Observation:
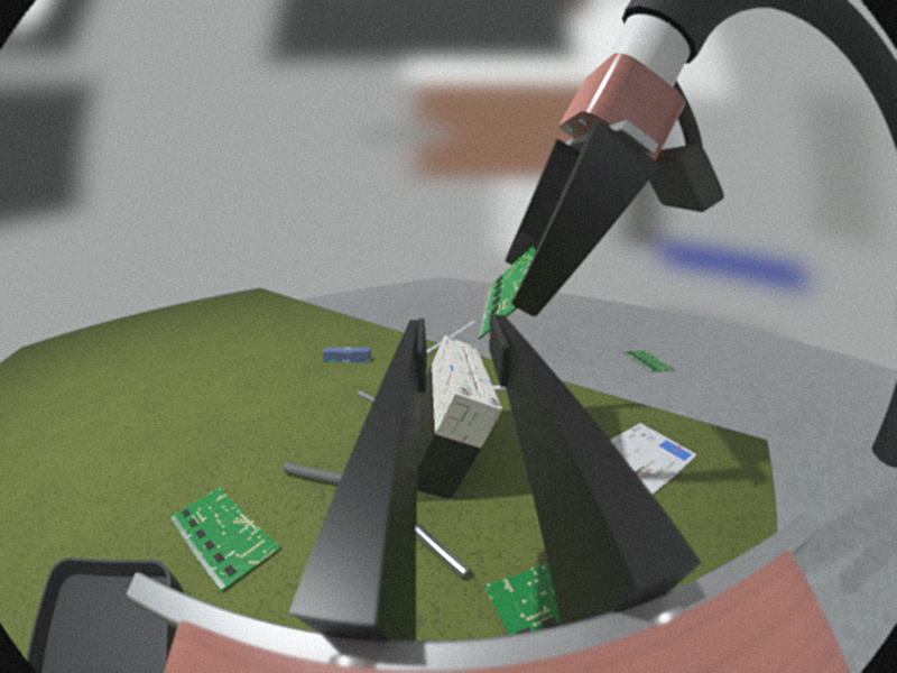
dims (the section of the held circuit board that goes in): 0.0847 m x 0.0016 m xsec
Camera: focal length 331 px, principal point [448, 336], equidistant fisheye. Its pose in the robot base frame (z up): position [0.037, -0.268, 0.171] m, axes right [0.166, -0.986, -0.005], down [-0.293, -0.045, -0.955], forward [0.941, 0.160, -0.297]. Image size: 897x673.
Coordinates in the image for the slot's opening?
[470, 366]

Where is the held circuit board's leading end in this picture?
[485, 308]

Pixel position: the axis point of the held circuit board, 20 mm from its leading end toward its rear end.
[505, 291]

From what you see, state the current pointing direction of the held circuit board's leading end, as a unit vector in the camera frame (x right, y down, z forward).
[-0.65, 0.57, 0.50]

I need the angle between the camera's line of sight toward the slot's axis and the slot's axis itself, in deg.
73

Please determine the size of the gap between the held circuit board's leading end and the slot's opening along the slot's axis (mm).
42.8

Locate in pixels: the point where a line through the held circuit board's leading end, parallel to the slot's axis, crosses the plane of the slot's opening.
[461, 360]

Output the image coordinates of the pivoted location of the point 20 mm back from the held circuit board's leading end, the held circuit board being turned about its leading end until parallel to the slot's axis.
[496, 283]

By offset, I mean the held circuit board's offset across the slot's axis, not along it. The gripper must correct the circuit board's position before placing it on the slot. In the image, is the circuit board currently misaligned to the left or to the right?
To the left

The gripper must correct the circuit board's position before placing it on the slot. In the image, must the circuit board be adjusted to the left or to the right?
To the right

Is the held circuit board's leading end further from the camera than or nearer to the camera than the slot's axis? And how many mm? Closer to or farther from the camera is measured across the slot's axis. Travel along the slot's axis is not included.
Unclear from this view: somewhere between 5.0 mm nearer and 8.0 mm further. I'd look again from closer, or from another side.

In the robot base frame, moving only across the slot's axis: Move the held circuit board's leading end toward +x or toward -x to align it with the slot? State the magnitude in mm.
Hard to tell from this view: probably between 11.0 mm -x and 1.0 mm +x. I'd look again from closer, or from another side.

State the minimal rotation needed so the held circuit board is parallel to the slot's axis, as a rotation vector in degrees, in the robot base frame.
[-22, 14, 8]

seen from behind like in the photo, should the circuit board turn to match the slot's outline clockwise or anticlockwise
anticlockwise

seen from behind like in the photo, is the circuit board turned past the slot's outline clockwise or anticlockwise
clockwise

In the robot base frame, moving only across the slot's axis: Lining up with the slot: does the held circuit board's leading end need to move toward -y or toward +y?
-y

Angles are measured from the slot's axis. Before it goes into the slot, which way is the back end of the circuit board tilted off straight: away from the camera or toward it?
The back end is tilted 16° toward the camera.

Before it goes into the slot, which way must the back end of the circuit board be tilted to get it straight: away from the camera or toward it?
The back end must be tilted 16° away from the camera.

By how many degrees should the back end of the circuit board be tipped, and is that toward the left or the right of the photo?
23°, toward the left.

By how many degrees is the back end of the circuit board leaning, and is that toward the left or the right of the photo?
23°, toward the right.
